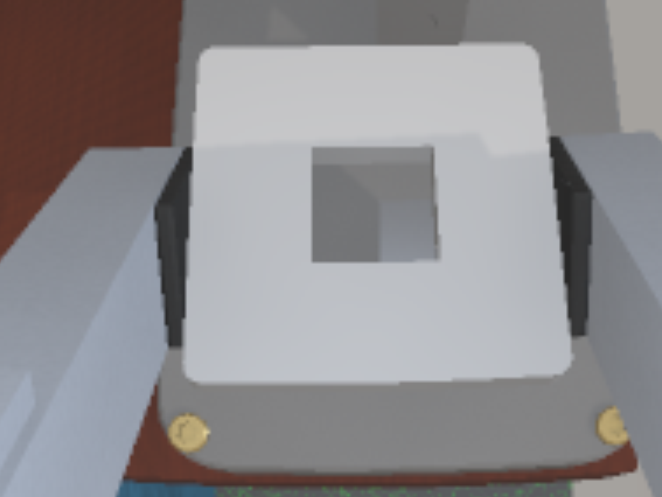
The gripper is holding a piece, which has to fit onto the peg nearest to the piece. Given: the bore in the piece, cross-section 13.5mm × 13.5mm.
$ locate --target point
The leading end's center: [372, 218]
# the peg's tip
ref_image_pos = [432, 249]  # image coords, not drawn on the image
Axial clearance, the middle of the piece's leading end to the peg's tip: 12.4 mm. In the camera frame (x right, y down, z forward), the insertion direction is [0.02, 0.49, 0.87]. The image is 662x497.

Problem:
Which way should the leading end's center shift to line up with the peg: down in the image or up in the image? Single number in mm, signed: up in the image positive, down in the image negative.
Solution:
-0.4
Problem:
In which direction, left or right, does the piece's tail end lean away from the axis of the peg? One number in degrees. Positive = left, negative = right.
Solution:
-2.2
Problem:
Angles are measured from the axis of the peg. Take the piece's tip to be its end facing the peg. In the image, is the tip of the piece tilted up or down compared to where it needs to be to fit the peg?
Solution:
down
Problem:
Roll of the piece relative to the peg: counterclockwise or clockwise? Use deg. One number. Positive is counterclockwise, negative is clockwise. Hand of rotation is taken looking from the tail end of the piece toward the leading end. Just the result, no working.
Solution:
1.1
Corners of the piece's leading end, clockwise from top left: [203, 65], [530, 62], [565, 383], [188, 391]
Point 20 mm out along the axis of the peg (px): [440, 201]
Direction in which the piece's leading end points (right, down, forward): [-0.01, 0.57, 0.82]
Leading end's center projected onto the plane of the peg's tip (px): [373, 247]
